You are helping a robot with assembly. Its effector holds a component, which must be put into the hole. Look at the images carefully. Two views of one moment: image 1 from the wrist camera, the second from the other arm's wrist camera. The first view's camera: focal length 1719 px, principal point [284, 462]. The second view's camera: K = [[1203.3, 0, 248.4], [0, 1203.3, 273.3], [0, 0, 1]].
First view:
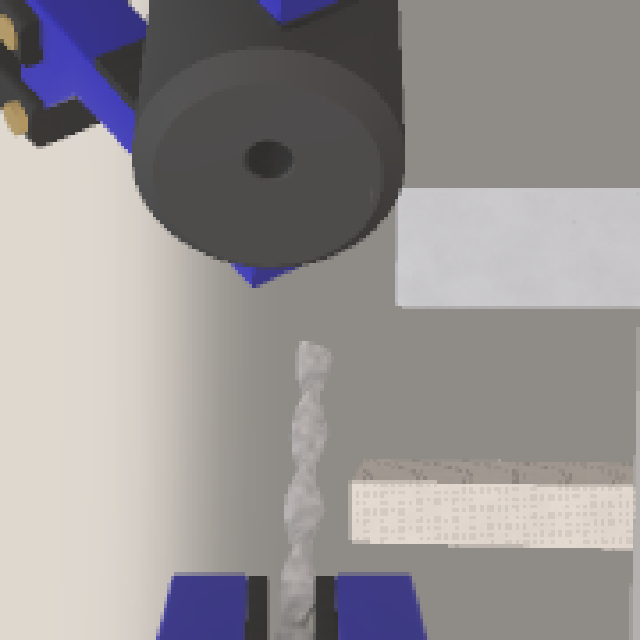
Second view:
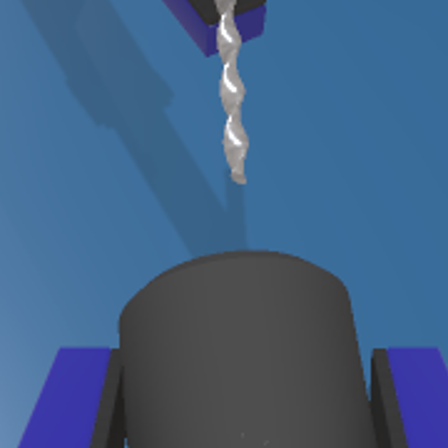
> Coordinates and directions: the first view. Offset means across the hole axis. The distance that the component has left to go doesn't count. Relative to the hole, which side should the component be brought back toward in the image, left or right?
Left
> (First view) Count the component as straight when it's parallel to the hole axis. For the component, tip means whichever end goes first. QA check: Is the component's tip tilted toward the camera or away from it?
The tip is tilted 3° toward the camera.
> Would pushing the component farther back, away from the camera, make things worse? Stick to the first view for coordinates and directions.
Yes
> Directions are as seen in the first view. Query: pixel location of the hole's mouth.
[269, 161]
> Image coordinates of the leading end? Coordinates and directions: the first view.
[315, 350]
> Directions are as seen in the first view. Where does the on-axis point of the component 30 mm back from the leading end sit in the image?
[297, 612]
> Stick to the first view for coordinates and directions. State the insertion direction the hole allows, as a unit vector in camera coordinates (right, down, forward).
[0.02, -0.74, 0.67]
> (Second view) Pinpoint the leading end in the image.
[238, 178]
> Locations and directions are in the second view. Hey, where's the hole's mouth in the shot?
[214, 301]
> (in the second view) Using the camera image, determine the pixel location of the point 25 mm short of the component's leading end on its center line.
[228, 31]
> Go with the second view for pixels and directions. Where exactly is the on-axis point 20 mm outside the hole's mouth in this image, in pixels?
[197, 167]
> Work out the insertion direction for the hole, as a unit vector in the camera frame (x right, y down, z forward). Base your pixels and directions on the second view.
[0.12, 0.87, -0.49]
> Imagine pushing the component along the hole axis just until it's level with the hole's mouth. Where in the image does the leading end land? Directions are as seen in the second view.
[258, 316]
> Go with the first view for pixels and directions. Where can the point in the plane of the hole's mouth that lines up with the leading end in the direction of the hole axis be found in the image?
[316, 207]
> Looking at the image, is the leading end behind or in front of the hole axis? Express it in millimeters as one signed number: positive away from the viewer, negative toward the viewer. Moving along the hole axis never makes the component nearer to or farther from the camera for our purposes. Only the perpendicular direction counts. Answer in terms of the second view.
5.6
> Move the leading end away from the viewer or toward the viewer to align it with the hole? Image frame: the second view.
toward
